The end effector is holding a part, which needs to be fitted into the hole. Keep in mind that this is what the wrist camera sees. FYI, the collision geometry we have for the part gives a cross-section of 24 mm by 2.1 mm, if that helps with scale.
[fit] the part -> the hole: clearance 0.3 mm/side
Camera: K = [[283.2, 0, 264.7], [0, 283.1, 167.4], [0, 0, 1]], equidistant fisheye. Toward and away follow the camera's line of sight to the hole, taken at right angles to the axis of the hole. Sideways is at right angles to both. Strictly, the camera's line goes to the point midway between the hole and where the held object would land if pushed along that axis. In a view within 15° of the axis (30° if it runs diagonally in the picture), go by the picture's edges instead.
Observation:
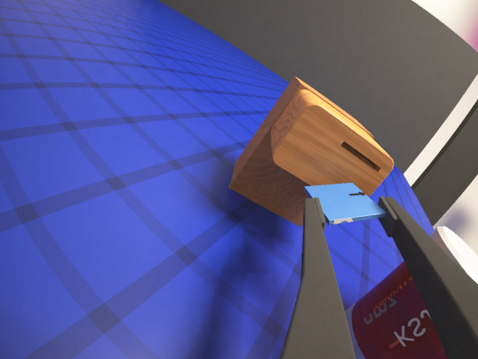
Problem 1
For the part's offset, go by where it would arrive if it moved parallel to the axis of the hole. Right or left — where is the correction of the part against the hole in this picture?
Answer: Right

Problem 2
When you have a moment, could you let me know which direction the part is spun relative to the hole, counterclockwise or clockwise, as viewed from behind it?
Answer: Counterclockwise

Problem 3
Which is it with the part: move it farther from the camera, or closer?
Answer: Move it closer to the camera, 3 mm.

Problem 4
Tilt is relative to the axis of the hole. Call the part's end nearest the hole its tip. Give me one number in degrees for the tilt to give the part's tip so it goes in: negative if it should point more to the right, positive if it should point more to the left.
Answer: -11°

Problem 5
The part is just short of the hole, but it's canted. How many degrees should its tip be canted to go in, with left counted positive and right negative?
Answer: -11°
